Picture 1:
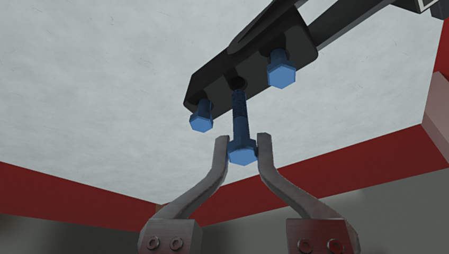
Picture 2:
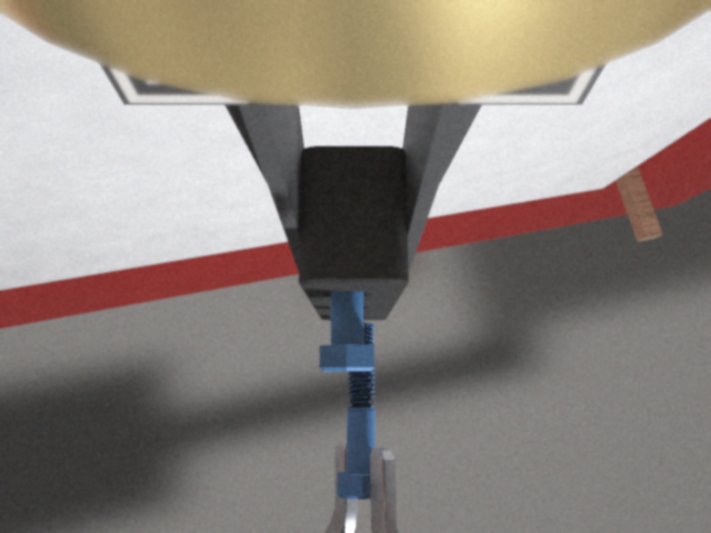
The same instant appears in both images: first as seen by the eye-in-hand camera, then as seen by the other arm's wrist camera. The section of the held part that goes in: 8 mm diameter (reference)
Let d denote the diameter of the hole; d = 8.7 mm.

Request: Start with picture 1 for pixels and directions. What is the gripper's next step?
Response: Tilt the held part's rear end 4° left and 4° farther from the camera, pivoting on its tip. Move the held part 1 mm left and 4 mm closer to the camera. Then push it straight in.
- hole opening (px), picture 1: (237, 83)
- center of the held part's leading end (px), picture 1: (238, 94)
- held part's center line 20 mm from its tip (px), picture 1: (240, 117)
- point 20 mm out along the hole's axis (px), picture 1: (236, 107)
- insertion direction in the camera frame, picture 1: [0.07, -0.73, 0.68]
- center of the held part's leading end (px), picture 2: (361, 324)
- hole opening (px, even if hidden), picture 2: (348, 307)
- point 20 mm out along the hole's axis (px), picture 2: (348, 378)
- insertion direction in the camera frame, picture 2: [0.00, -0.98, 0.20]
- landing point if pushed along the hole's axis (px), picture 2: (361, 308)
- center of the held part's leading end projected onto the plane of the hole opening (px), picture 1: (238, 89)
